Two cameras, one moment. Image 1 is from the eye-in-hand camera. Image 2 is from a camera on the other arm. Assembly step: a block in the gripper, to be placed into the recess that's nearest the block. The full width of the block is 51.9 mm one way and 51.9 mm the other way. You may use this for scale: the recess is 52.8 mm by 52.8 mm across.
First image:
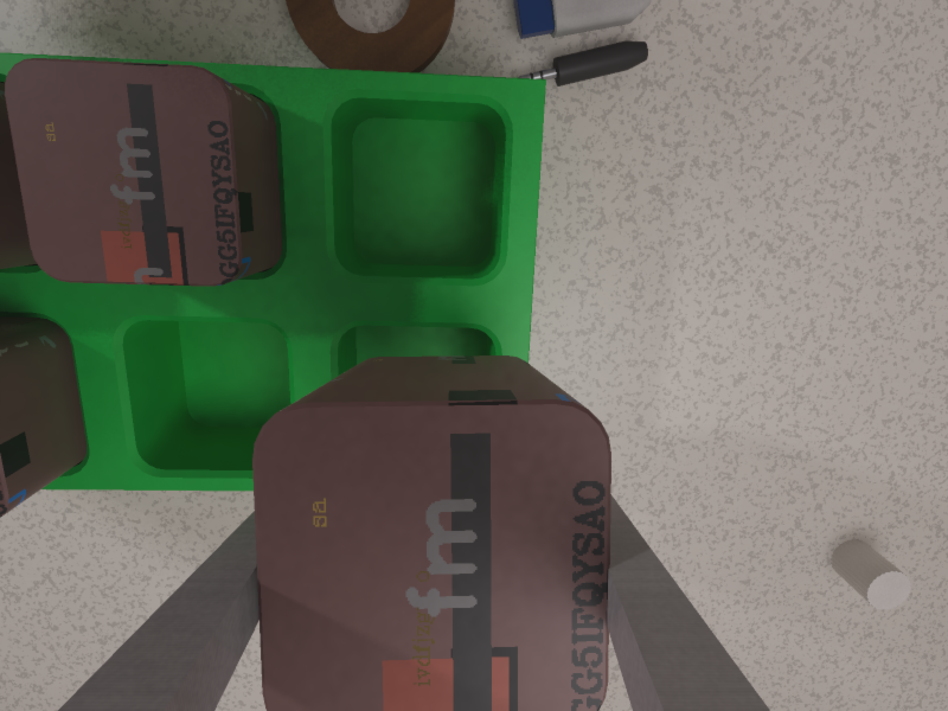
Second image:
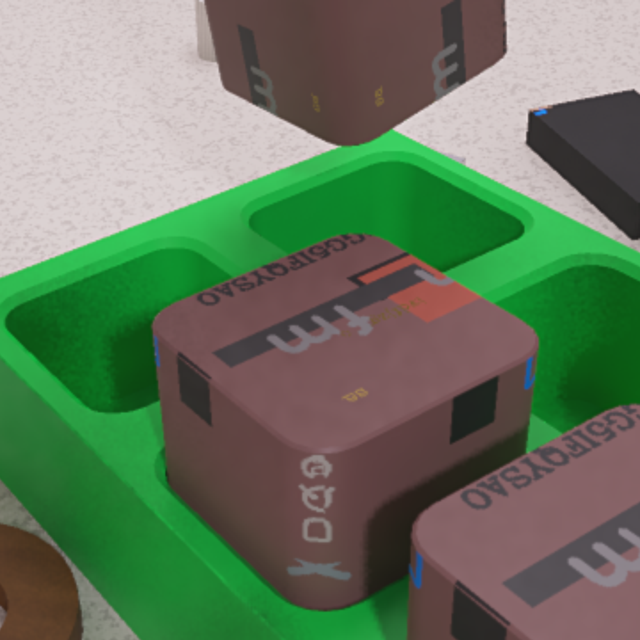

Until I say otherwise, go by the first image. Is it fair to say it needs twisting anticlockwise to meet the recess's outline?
No
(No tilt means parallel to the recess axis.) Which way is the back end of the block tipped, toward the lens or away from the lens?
Toward the lens
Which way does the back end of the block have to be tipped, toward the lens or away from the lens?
Away from the lens
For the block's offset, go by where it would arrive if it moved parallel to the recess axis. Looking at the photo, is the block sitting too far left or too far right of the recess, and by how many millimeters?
Too far right, 10 mm
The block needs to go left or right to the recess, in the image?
Left
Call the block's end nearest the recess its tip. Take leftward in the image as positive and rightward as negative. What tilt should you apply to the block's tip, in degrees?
2°
